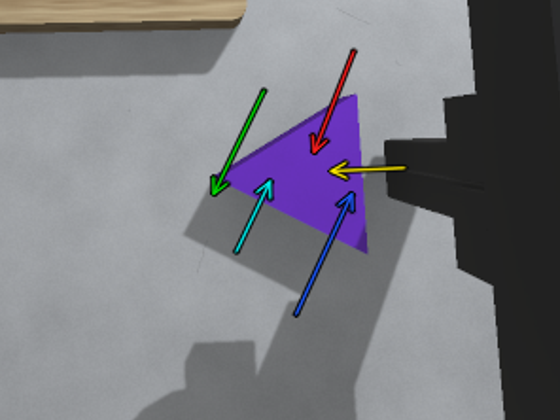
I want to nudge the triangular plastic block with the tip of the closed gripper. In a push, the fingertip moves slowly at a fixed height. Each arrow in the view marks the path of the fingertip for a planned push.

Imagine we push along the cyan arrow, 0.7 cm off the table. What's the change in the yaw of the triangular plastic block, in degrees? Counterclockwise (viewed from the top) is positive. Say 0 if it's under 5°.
-29
